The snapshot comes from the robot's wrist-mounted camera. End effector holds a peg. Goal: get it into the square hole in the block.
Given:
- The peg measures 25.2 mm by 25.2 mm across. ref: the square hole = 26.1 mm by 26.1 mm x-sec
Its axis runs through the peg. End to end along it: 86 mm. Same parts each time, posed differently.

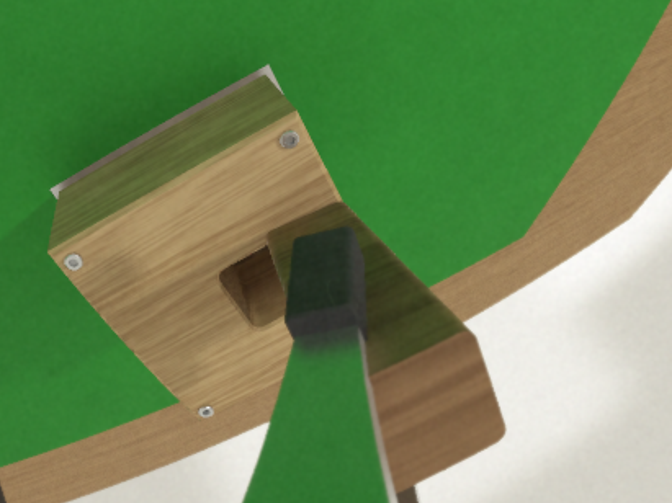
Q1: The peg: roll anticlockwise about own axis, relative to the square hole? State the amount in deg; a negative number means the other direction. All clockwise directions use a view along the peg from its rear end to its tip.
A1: -6.5

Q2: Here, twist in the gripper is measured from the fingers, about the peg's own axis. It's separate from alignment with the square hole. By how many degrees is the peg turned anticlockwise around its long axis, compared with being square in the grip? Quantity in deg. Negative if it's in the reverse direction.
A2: 0.4

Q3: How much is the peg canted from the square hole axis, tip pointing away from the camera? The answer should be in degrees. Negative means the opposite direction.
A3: 14.6

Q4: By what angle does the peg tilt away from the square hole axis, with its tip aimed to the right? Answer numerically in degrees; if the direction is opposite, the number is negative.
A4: 1.0

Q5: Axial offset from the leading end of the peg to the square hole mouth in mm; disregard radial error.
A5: 4.6 mm

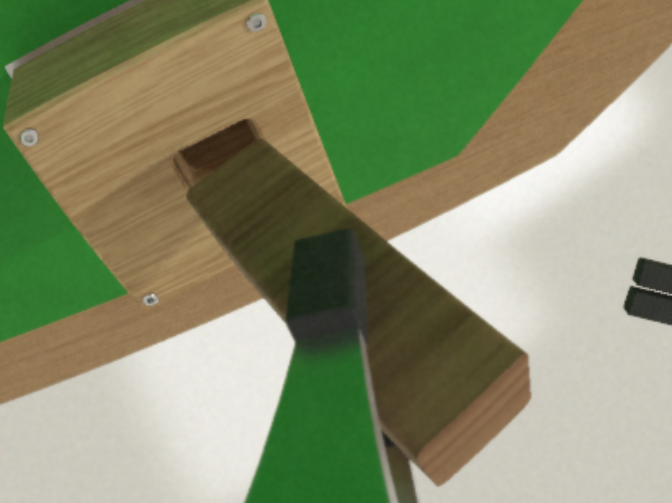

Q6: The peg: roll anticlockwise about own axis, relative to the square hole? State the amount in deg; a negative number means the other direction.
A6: 2.9

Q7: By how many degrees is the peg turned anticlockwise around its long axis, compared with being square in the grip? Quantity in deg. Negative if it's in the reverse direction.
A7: 8.9

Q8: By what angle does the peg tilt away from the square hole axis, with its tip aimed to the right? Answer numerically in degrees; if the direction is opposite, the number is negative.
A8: -12.4

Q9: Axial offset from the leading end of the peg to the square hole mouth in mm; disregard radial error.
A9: 22.4 mm
